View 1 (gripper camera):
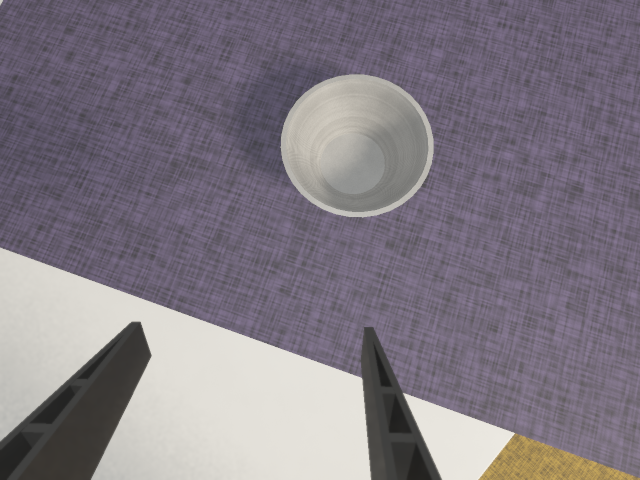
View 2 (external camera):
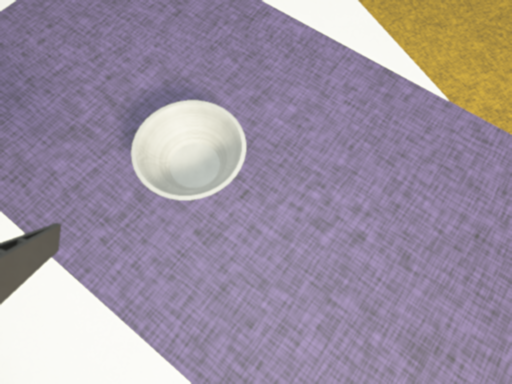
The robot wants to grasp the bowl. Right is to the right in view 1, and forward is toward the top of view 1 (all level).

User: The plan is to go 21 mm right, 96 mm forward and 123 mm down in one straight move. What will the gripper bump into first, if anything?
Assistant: The bowl
